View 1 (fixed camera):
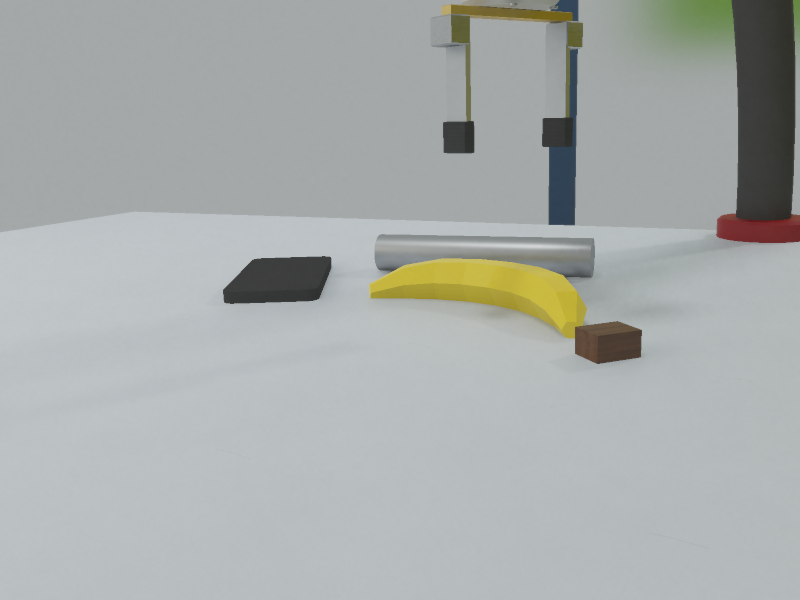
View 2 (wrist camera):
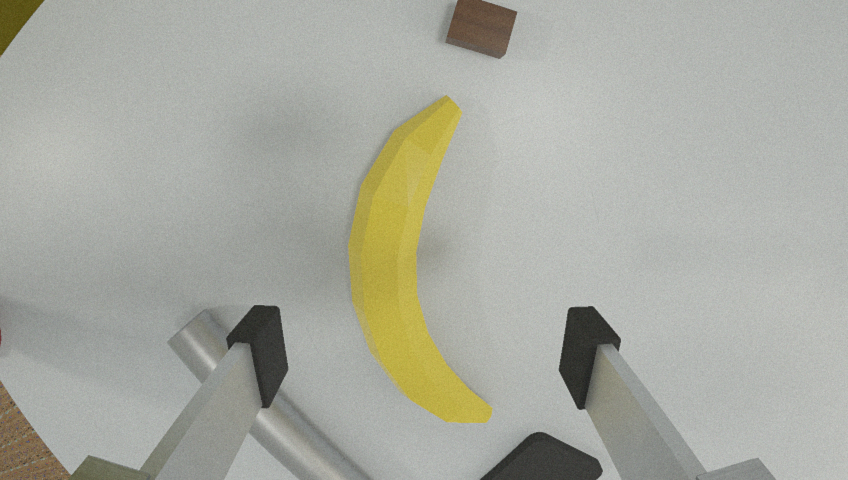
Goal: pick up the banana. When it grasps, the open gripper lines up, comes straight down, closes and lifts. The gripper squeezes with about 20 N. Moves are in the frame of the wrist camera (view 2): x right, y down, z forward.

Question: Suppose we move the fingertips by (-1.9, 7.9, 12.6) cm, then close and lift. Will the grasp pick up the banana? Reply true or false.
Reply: false

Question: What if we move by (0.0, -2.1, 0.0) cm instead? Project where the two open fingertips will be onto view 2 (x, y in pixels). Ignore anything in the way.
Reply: (282, 264) and (565, 266)

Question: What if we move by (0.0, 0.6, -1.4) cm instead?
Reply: (269, 373) and (577, 374)
